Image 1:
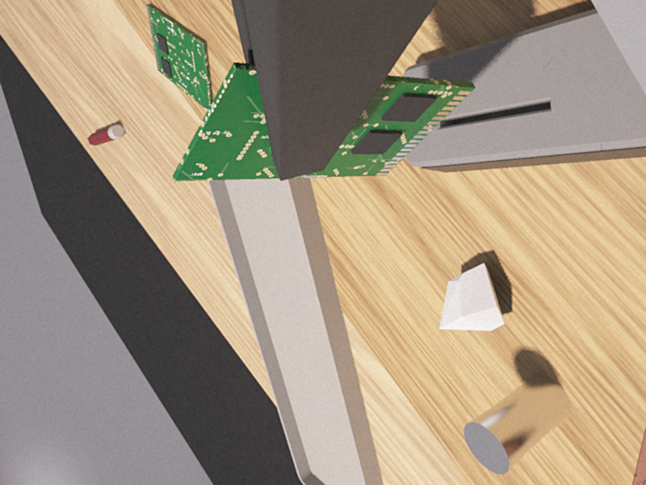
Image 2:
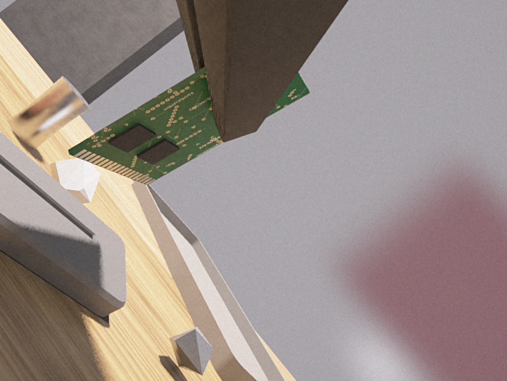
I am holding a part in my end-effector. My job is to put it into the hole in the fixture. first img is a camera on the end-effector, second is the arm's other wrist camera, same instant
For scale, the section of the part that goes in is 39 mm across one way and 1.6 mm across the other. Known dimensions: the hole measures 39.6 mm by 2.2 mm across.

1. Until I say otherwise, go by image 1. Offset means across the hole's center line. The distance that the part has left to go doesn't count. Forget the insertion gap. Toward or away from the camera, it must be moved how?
Toward the camera
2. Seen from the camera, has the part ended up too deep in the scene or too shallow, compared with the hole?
Too deep
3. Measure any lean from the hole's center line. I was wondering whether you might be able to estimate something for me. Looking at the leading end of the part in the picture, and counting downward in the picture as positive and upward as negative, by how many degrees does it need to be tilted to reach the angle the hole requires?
-2°
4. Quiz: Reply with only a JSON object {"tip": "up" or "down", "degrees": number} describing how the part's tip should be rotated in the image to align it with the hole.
{"tip": "up", "degrees": 2}
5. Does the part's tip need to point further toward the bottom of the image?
No
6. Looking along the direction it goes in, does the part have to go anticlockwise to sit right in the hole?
No
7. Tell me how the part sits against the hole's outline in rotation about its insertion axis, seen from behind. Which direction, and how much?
Counterclockwise, 29 degrees
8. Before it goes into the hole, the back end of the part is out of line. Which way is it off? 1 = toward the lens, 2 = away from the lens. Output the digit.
1
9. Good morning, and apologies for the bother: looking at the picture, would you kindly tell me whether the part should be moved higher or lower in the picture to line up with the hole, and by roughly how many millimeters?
Higher, by 4.6 mm
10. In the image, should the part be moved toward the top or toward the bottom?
Top
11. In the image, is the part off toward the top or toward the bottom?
Bottom
